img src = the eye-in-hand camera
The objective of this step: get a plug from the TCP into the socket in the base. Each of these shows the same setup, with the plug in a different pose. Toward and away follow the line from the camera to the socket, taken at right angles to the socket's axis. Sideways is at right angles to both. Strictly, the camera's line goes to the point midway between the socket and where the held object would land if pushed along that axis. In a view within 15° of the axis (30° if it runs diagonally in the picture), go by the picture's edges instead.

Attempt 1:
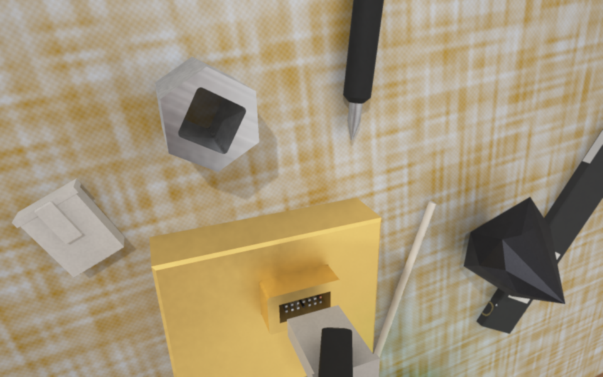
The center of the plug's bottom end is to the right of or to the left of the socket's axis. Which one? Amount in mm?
0 mm
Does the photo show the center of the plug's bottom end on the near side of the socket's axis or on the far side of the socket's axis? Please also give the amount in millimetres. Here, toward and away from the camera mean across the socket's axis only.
0 mm
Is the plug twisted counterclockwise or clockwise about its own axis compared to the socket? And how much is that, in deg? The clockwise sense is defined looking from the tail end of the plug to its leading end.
0°
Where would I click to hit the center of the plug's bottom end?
(313,319)
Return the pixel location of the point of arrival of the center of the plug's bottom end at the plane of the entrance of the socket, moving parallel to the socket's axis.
(305,307)

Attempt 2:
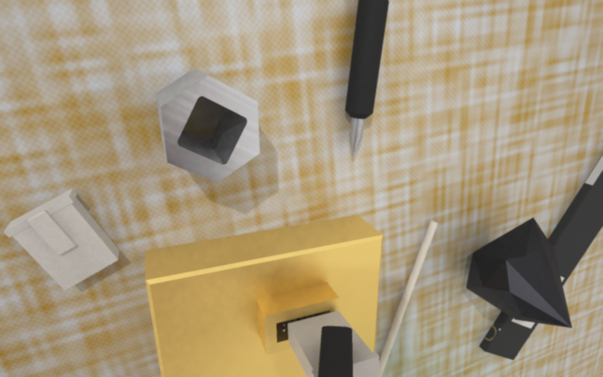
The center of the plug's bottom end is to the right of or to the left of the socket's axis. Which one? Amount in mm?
3 mm right
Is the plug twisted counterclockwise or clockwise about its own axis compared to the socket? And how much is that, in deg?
1° counterclockwise
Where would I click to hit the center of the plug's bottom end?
(313,325)
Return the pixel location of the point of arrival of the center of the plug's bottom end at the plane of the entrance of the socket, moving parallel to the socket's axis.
(312,323)

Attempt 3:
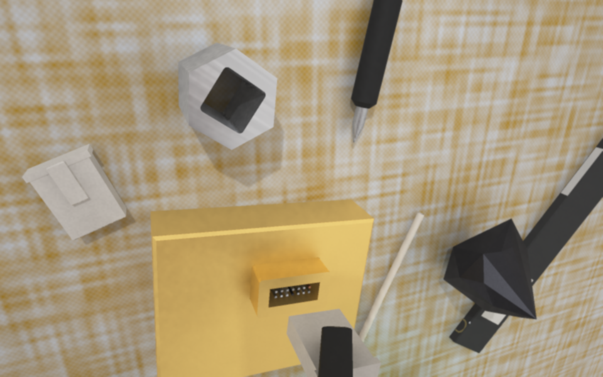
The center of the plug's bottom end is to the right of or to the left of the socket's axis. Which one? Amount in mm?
1 mm right
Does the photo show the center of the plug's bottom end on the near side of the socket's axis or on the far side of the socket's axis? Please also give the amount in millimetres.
2 mm to the far side
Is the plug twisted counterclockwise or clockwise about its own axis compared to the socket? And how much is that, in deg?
1° clockwise
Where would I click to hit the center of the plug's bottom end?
(313,320)
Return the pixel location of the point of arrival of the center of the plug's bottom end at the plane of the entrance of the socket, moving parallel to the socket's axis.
(298,296)

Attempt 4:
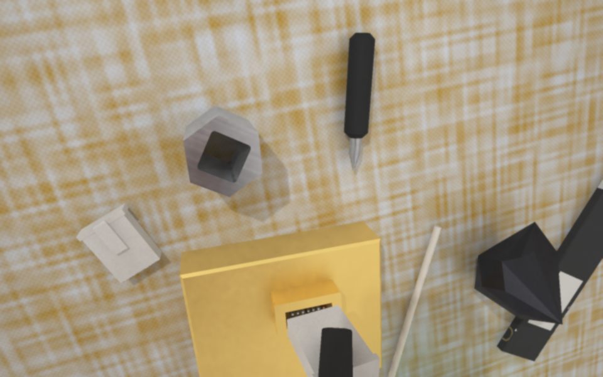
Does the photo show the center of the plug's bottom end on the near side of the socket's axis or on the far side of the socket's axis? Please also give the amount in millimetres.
14 mm to the near side
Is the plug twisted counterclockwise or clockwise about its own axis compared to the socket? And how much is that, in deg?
1° clockwise
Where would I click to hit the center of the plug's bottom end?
(313,319)
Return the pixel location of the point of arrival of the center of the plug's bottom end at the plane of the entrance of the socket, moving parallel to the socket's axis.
(298,285)
